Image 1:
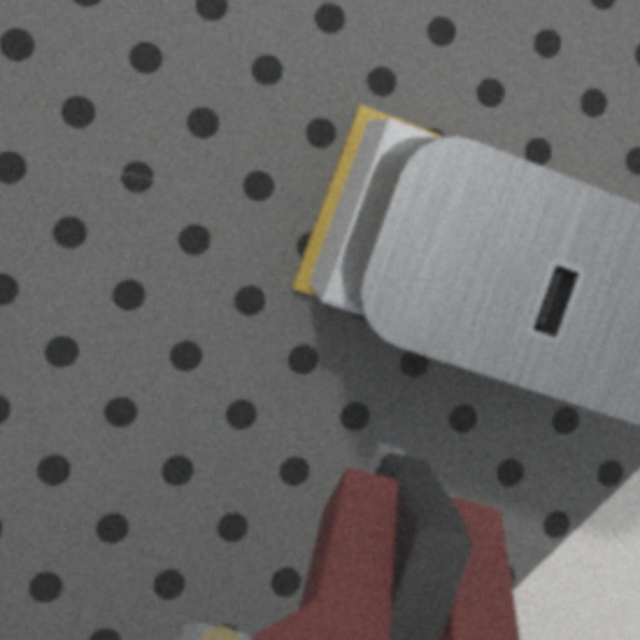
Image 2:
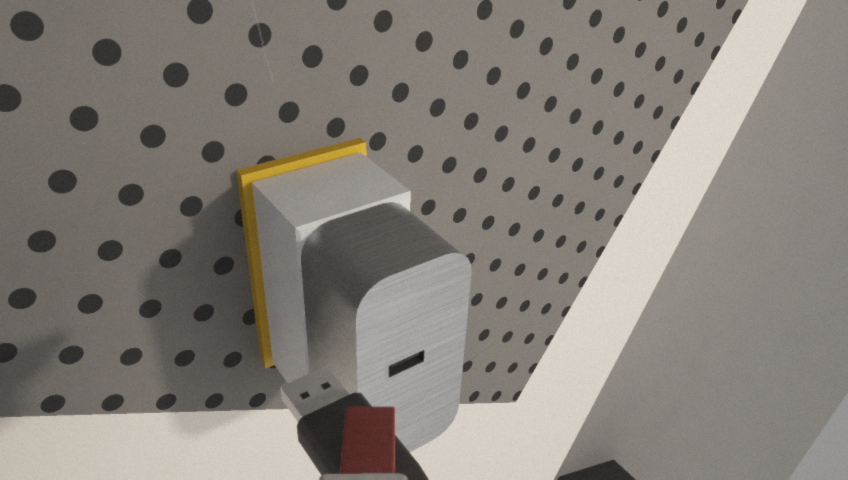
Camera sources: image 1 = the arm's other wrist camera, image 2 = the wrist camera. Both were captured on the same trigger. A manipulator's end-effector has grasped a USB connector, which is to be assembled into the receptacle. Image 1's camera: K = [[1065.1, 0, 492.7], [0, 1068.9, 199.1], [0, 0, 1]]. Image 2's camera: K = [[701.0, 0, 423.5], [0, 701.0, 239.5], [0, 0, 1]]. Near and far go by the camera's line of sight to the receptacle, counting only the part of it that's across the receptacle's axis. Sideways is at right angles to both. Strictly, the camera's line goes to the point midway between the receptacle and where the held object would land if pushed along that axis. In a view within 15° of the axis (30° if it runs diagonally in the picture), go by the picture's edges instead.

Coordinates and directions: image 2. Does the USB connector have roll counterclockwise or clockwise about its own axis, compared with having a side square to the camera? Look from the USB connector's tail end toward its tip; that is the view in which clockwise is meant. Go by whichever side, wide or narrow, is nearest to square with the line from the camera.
clockwise
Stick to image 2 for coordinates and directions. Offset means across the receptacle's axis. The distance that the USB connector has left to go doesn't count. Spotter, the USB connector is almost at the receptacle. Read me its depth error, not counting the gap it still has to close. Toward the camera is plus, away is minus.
+36 mm
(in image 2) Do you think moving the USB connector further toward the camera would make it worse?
Yes
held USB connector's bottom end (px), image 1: [378, 481]
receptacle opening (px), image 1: [556, 301]
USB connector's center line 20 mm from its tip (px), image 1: [399, 526]
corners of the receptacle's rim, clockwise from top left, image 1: [555, 263], [579, 272], [556, 338], [532, 329]
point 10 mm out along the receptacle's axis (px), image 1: [574, 310]
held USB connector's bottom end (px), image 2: [304, 382]
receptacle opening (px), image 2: [406, 363]
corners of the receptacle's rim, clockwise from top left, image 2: [388, 365], [424, 349], [424, 361], [388, 378]
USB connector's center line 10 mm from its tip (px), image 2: [325, 409]
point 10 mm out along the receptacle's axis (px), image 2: [426, 385]
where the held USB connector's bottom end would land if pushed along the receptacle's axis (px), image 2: [284, 354]
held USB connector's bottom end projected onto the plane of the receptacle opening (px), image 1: [368, 461]
